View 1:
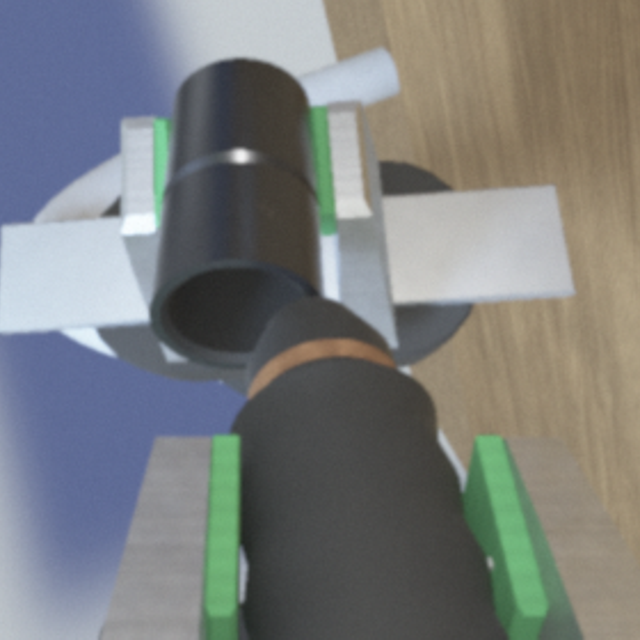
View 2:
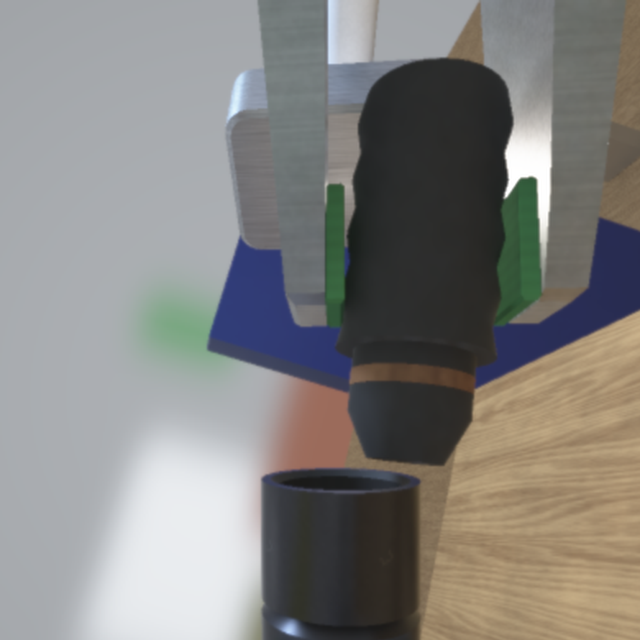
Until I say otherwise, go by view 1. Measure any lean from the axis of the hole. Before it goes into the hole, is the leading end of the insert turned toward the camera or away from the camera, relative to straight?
away
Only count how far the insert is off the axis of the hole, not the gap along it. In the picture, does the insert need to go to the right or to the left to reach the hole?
It needs to go to the left.
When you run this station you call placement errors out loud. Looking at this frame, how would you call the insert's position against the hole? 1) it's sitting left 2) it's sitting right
2
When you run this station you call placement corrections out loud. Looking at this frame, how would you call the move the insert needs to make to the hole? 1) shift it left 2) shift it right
1
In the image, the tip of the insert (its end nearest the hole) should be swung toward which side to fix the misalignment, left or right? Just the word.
right
